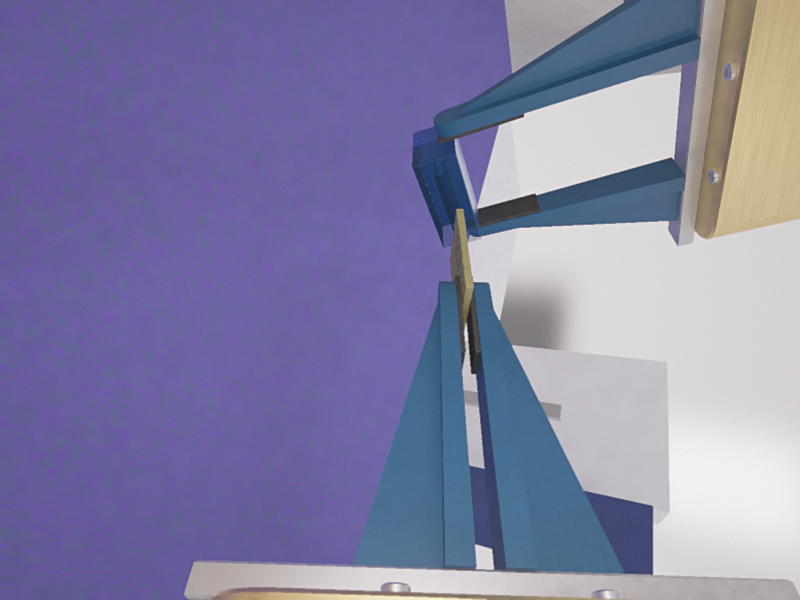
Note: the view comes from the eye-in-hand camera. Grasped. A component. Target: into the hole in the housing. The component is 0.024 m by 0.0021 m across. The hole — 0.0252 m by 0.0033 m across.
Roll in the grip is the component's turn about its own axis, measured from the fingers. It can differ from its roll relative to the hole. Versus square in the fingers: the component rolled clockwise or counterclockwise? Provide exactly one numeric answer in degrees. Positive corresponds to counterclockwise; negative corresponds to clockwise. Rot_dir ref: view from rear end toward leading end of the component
0
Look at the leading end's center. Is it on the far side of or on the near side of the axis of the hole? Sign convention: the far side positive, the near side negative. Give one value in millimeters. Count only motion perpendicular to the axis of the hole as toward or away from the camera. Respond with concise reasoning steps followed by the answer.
Leading end at x=456, y=236, hole at x=449, y=206
Gap along the axis ≈ 12.4 mm
Pushed straight in, it lands at x=454, y=214
Its miss has a component of 8.7 px to the far side
Scale that way ≈ 2.35 px/mm
Offset = 8.7 / 2.35 = 3.7 mm
Answer: 3.7
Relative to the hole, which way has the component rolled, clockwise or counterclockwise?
clockwise
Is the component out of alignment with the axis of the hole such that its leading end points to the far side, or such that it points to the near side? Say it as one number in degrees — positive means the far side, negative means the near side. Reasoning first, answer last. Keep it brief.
If it were straight, the component would be seen about 39° from end-on
It's seen about 45° from end-on
Its rear end leans 45 - 39 = 6° to the far side, so its leading end points to the near side
Answer: -6
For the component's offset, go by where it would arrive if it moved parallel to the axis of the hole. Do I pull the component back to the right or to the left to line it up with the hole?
left
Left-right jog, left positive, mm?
1.5 mm
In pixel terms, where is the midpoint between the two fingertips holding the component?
x=462, y=287
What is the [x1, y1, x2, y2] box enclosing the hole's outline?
[434, 174, 462, 234]
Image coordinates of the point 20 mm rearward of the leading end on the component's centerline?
x=461, y=281
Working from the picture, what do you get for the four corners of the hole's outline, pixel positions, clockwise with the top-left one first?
x=434, y=177, x=443, y=174, x=462, y=232, x=454, y=234
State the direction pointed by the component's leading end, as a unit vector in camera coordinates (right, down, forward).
[-0.01, -0.80, 0.61]
